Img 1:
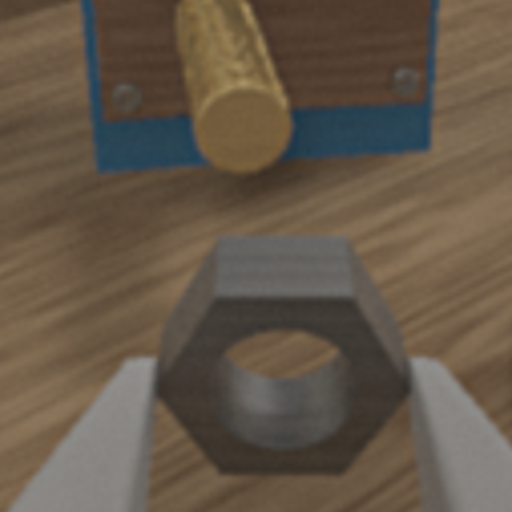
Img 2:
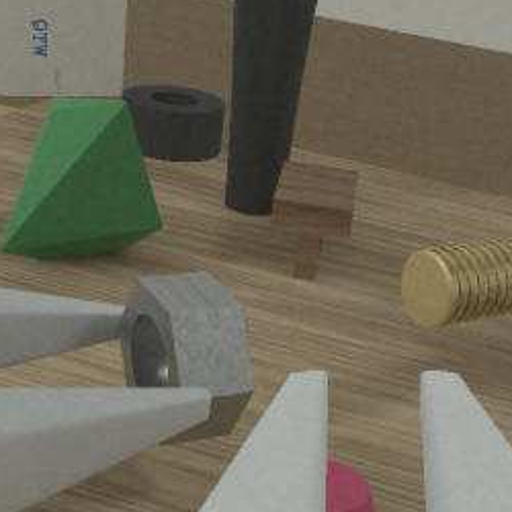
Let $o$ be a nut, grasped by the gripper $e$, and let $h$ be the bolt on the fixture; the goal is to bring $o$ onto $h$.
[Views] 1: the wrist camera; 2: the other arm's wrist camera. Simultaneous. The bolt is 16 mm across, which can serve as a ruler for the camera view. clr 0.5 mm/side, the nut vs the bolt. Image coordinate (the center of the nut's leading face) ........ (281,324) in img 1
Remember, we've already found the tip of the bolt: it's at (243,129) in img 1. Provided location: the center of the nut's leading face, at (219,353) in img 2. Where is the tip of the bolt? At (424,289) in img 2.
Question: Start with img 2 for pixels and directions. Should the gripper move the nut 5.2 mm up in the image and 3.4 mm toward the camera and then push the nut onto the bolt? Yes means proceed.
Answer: No. Swing the nut's tail end 3° down in the image and 7° toward the camera, pivoting on its leading end. Then make that move, and guide it straight on.
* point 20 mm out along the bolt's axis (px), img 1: (258,184)
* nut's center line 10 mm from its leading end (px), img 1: (282,373)
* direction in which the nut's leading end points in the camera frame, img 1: [0.00, -0.62, 0.79]
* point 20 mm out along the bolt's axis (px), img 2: (344,302)
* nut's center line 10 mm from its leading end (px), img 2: (167,359)
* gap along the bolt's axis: 46.8 mm
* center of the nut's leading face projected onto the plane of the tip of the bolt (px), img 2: (418,317)
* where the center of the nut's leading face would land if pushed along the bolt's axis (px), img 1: (241,165)
